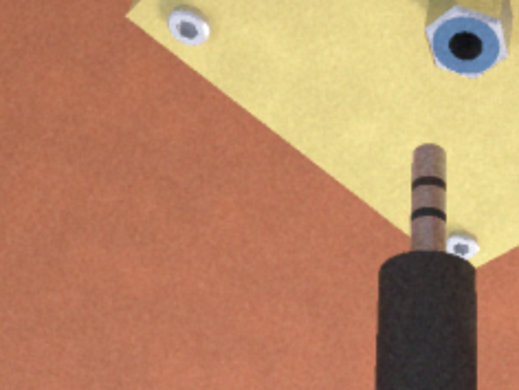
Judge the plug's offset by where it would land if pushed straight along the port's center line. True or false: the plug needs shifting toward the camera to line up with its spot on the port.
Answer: True
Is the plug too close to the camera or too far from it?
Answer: Too far
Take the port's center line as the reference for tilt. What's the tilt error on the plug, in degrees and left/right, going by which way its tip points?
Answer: 7.5° left
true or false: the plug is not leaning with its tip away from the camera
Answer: true
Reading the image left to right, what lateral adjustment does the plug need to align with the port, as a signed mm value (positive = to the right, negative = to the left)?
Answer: +2 mm
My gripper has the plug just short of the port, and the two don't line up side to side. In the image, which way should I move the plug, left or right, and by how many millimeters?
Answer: Right, 2 mm
